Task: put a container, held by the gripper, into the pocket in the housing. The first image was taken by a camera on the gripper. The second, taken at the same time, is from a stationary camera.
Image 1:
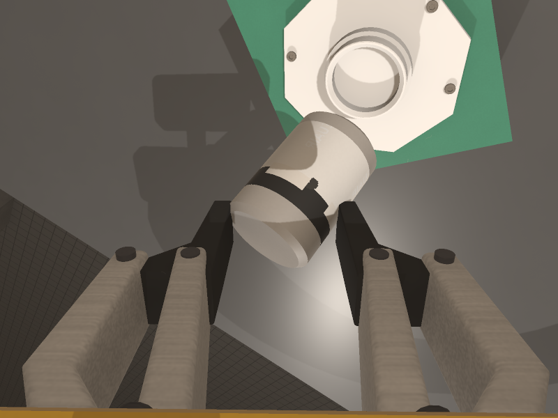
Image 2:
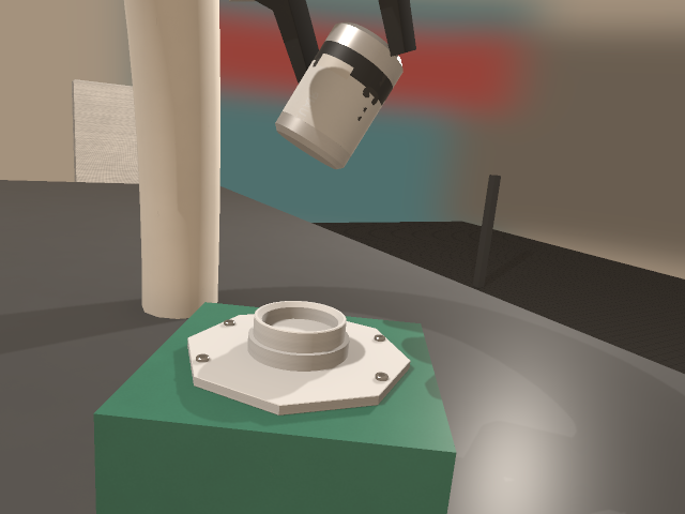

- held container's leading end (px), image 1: [340, 142]
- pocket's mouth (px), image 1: [364, 82]
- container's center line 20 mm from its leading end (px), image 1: [309, 182]
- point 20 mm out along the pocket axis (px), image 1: [358, 99]
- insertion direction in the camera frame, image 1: [0.28, -0.60, 0.75]
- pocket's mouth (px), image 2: [300, 315]
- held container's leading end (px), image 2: [307, 150]
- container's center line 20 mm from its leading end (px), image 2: [334, 105]
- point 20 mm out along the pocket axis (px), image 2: [304, 269]
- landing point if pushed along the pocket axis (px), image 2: [295, 318]
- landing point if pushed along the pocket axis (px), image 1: [365, 73]
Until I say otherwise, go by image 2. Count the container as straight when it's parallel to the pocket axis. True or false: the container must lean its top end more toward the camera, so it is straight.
True
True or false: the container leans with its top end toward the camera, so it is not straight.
False
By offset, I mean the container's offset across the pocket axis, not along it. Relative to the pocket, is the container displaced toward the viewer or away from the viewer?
Toward the viewer
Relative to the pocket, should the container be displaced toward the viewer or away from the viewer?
Away from the viewer
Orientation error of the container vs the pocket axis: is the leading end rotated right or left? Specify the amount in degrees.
28 degrees left
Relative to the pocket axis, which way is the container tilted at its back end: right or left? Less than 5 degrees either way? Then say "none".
right
